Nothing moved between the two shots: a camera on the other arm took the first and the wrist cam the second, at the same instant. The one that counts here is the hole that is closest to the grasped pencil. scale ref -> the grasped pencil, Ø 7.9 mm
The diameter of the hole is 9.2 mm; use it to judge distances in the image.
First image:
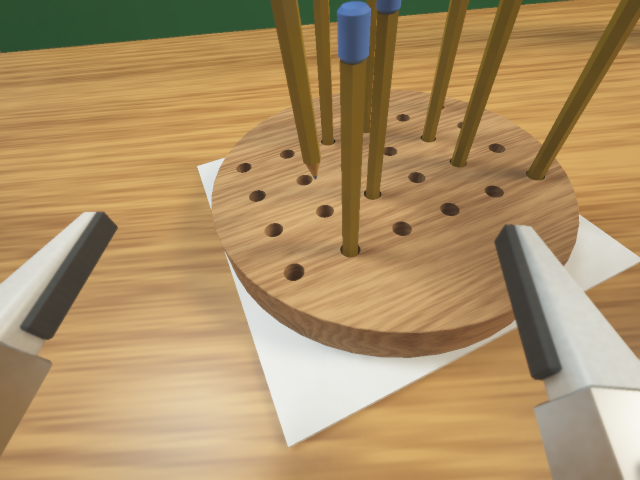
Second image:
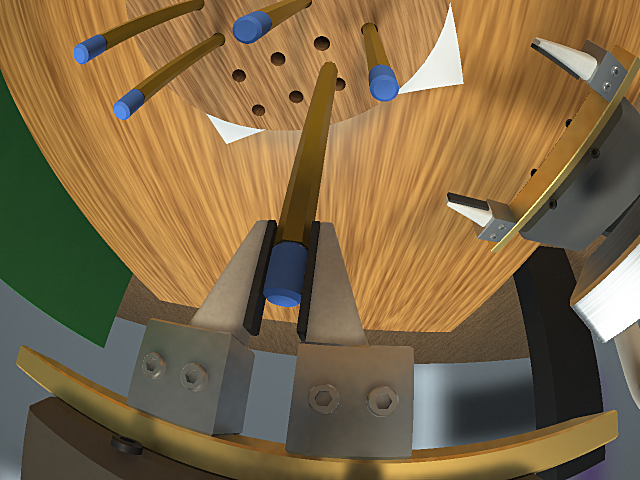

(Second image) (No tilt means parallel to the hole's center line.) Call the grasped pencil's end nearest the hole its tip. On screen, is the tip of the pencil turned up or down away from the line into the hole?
up
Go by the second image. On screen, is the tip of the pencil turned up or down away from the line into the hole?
up
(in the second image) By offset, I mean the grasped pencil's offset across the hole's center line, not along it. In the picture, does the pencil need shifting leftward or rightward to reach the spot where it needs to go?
It needs shifting leftward.
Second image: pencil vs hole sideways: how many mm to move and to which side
7.1 mm, left
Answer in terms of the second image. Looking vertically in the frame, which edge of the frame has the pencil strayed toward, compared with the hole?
The bottom edge
